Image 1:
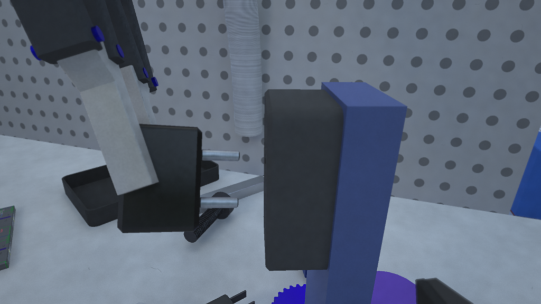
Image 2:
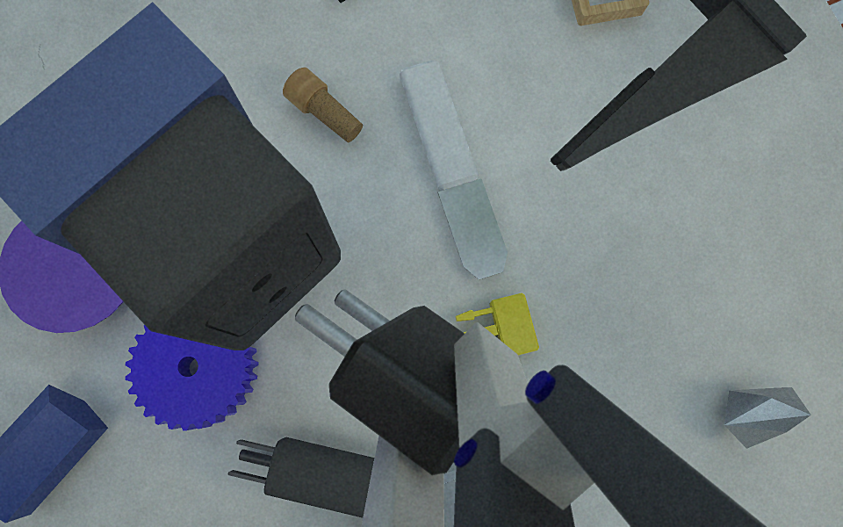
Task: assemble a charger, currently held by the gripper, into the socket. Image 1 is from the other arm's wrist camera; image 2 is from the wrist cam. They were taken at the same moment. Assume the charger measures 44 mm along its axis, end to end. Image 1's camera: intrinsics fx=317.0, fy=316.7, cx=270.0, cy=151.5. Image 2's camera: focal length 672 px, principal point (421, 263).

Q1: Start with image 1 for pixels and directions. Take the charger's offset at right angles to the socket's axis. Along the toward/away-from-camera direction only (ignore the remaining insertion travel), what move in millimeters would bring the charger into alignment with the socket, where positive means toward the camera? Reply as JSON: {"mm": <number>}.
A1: {"mm": -7.0}
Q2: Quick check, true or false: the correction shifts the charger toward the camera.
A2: False
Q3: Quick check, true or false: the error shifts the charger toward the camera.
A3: True
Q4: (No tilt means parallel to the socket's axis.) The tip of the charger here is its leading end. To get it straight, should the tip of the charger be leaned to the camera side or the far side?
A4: Lean it 11.9° to the camera side.
